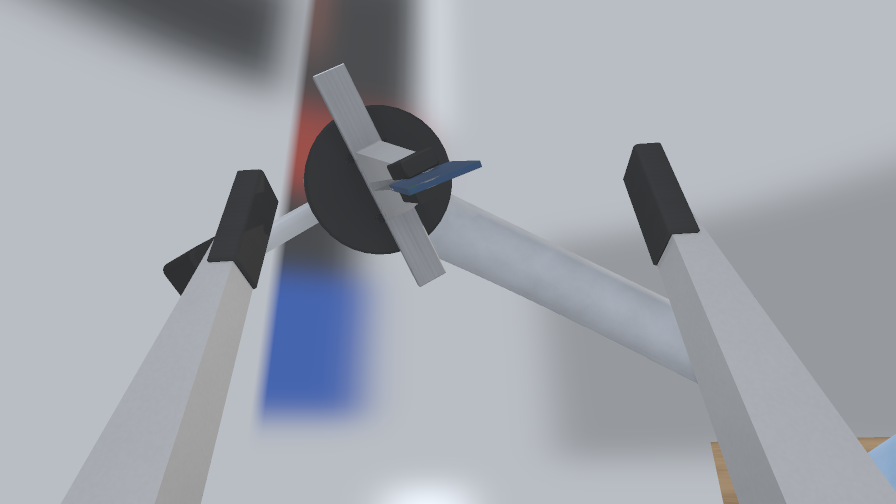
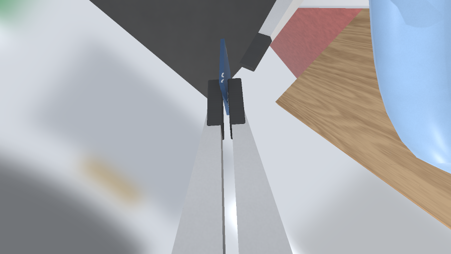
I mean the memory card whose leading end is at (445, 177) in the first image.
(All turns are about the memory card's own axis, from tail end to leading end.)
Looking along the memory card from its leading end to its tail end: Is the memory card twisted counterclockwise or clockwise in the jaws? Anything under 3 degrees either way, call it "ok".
clockwise

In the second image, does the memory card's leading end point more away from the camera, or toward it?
away

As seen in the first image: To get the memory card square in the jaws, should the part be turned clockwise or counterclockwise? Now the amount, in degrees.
5.1 degrees counterclockwise

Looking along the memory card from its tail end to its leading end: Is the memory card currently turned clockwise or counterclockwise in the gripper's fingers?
counterclockwise
